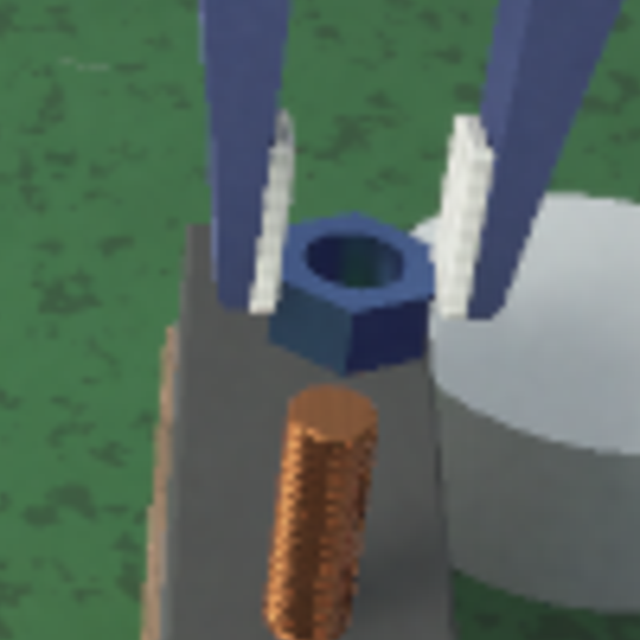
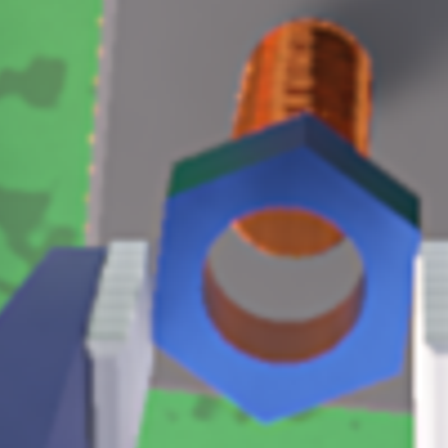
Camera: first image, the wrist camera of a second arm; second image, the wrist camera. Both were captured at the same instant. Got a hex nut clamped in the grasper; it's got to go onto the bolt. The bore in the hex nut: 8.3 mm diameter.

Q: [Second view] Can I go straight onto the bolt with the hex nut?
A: Yes. It's lined up and straight, so slide it straight on.

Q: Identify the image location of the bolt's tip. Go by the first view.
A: [333, 411]

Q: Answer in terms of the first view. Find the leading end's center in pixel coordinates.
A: [345, 326]

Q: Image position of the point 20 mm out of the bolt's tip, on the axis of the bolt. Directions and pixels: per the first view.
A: [359, 217]

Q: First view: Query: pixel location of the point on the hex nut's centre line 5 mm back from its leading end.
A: [352, 278]

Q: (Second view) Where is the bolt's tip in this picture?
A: [294, 193]

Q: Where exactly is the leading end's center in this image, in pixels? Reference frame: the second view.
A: [287, 245]

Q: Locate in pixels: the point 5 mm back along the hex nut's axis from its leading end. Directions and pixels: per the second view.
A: [284, 275]

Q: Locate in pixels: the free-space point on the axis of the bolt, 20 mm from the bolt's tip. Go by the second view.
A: [278, 312]

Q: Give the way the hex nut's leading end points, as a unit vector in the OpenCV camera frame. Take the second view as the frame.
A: [0.00, -0.31, 0.95]

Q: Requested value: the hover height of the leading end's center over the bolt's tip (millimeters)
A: 9 mm

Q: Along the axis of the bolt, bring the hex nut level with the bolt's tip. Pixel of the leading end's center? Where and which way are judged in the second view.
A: [293, 194]

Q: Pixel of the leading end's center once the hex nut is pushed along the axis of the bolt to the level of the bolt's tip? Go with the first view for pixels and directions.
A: [333, 411]
